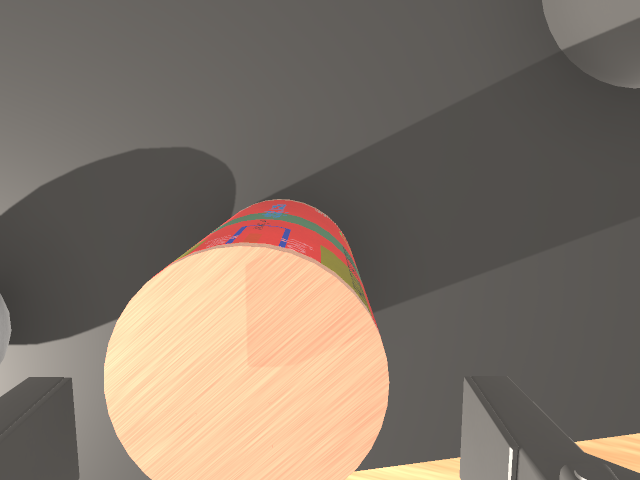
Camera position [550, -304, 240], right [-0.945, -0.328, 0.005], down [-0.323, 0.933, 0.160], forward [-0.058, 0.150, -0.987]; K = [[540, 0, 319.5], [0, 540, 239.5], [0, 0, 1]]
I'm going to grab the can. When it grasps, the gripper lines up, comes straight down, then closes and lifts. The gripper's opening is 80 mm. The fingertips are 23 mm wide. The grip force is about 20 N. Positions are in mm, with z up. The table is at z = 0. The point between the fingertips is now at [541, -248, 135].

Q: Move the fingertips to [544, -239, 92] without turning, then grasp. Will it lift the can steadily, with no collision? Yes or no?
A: Yes
